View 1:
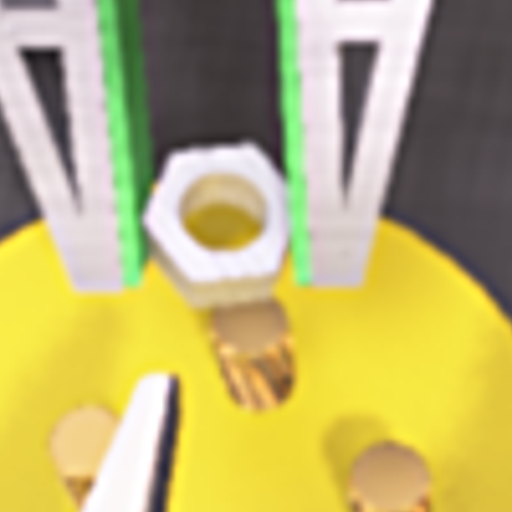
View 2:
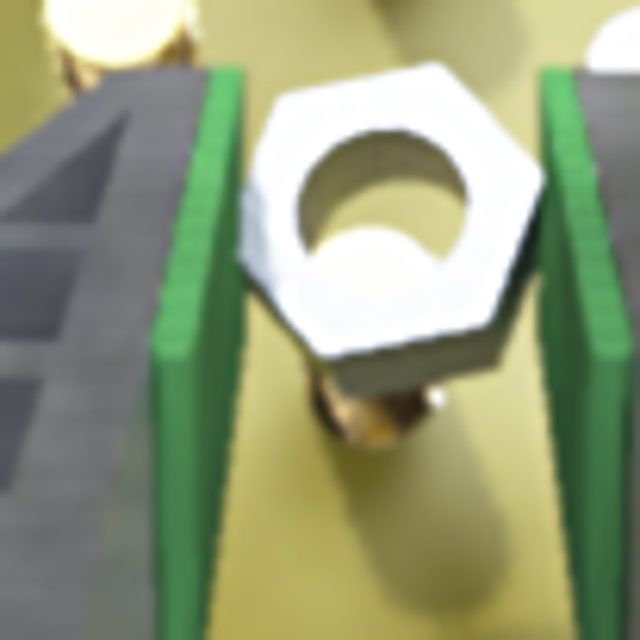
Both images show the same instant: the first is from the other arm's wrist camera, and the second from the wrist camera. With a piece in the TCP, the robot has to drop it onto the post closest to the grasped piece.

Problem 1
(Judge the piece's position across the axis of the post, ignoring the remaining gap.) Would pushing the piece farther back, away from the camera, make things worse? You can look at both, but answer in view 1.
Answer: Yes

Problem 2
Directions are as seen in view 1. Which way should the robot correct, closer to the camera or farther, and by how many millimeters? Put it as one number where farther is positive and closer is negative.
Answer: -2.7 mm

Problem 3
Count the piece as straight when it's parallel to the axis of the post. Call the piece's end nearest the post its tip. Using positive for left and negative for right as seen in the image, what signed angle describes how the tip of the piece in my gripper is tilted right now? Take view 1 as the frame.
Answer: 7°

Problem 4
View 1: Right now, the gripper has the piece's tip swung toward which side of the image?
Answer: Left

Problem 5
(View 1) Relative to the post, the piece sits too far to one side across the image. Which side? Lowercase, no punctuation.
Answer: left

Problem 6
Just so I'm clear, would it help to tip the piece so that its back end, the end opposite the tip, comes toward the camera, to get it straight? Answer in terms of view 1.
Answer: No

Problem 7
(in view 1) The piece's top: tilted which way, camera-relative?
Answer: Toward the camera.
